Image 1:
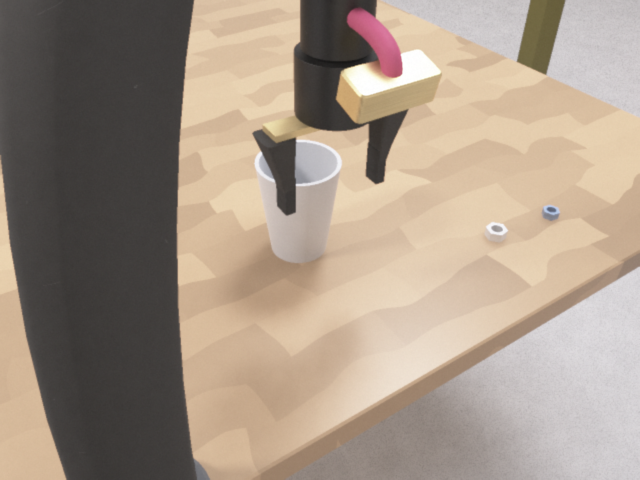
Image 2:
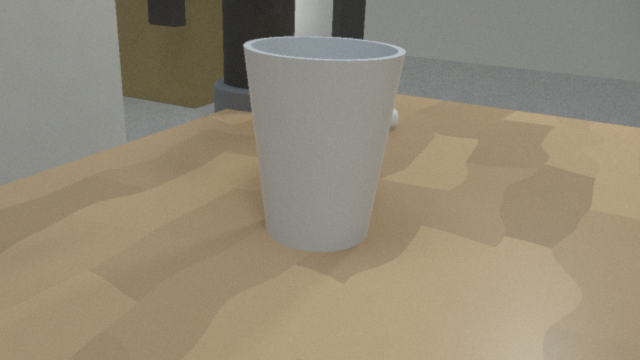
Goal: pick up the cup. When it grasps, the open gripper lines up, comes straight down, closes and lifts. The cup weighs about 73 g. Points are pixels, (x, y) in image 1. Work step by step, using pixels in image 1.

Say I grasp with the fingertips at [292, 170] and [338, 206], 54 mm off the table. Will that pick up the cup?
Way in: a finger hits the cup at [340, 166].
Answer: No
